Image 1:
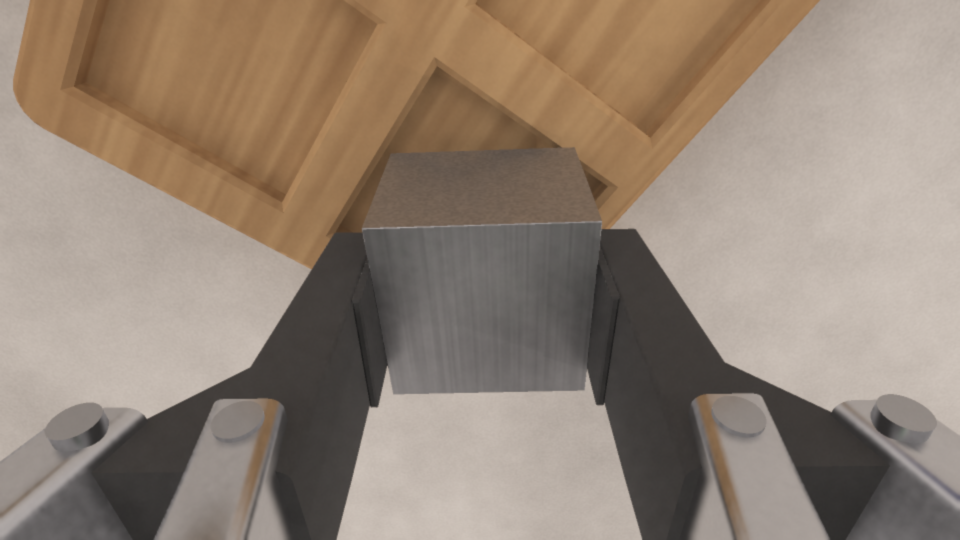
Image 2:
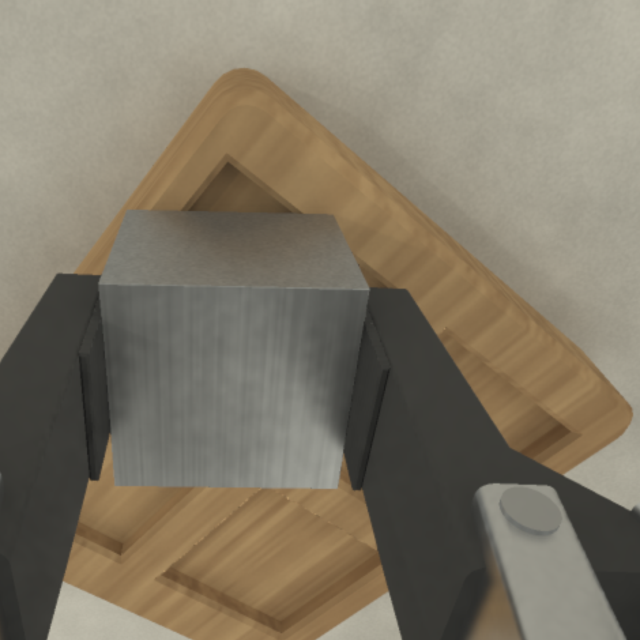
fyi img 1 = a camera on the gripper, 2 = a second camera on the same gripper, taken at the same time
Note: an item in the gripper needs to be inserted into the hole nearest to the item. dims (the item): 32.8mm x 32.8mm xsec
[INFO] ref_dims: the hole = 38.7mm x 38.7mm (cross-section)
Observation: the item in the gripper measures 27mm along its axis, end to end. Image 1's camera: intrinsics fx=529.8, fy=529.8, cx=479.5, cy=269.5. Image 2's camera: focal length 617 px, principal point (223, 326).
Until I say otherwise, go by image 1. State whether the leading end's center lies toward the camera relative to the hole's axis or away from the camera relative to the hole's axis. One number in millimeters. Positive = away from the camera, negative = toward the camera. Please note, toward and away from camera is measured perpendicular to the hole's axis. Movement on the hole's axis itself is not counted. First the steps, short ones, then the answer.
Image 1: leading end at (485, 229), hole at (468, 212)
Image 2: leading end at (227, 303), hole at (245, 315)
Let g be the gap along the axis, d the offset away from image 1's camera, and s the offset to the right in image 1
s ≈ 3.4 mm
In image 1 it looks 3.2 mm out along the axis: 0.43 g + 0.9 d - 0.03 s = 3.2
In image 2 it looks -2.3 mm out along the axis: 0.51 g - 0.85 d - 0.13 s = -2.3
Solving: g = 1.4 mm, d = 3.0 mm
=> 3.0
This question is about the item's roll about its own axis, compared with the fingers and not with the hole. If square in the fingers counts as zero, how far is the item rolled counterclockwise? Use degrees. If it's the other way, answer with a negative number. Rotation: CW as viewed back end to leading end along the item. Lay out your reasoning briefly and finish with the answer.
Across its leading end, its midline runs from (402, 232) to (569, 227)
Square in the fingers, that would run from (401, 230) to (569, 229)
So it's rolled about 1° counterclockwise
=> 1
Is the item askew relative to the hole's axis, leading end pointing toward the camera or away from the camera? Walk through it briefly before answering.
If it were straight, the item would be seen about 28° from end-on
It's seen about 30° from end-on
Its back end leans 30 - 28 = 2° away from the camera, so its leading end points toward the camera
=> toward
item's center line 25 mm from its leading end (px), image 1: (485, 309)
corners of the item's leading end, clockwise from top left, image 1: (391, 153), (574, 146), (565, 294), (411, 298)
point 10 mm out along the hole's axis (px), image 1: (466, 236)
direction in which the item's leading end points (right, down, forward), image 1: [0.01, -0.56, 0.83]
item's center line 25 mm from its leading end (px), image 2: (230, 387)
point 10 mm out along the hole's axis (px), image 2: (246, 347)
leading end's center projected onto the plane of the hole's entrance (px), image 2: (227, 299)
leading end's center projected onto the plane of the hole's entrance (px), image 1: (485, 226)
